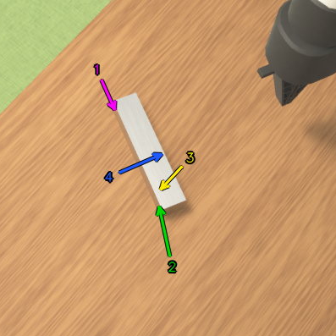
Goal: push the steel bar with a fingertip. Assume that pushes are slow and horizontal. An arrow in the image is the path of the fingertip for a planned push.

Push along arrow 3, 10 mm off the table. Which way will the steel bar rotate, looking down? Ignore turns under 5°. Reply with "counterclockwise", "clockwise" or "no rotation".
clockwise
